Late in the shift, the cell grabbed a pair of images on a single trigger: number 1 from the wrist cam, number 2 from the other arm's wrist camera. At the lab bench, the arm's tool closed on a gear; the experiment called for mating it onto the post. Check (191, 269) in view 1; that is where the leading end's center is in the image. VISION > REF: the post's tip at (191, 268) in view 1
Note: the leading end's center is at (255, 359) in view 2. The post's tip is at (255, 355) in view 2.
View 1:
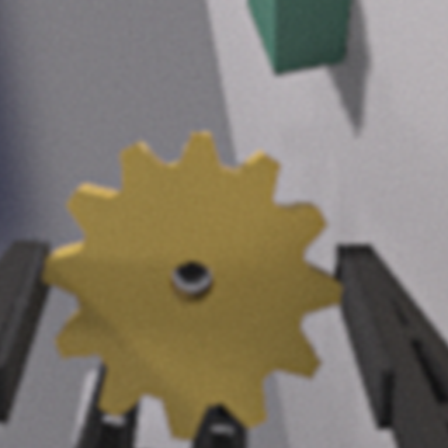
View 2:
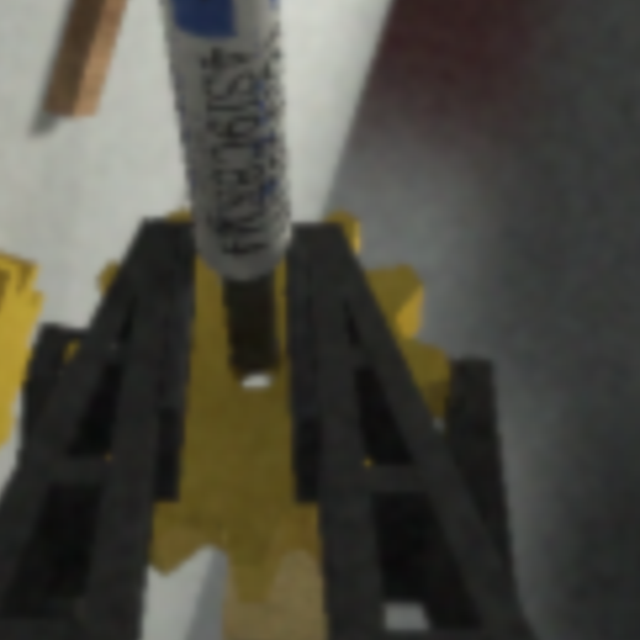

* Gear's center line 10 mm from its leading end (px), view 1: (191, 279)
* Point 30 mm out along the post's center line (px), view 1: (192, 300)
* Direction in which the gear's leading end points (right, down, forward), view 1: [0.02, 0.14, 0.99]
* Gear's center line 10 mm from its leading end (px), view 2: (258, 392)
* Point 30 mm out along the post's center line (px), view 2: (263, 445)
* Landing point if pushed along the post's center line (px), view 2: (254, 355)
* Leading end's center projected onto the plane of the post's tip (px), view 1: (191, 268)

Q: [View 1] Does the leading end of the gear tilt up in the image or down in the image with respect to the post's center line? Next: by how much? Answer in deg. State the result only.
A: 0°
